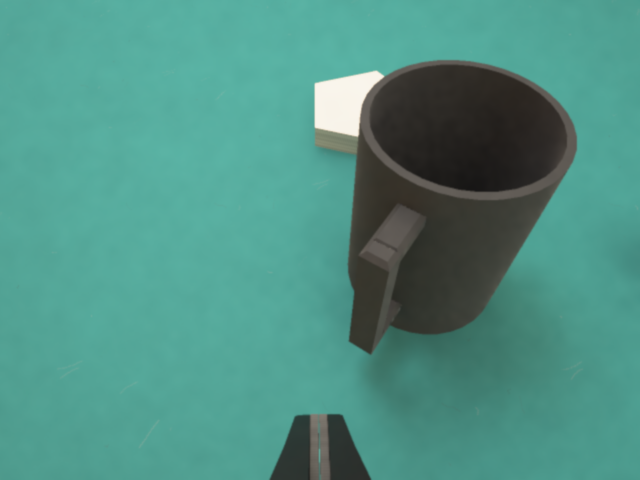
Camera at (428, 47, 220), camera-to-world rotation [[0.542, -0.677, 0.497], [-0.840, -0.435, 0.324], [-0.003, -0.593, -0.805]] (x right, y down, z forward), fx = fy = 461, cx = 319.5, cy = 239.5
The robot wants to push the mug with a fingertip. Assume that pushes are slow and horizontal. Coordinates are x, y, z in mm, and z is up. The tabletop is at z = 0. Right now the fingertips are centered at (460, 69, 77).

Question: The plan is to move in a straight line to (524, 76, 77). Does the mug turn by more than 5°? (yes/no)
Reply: no
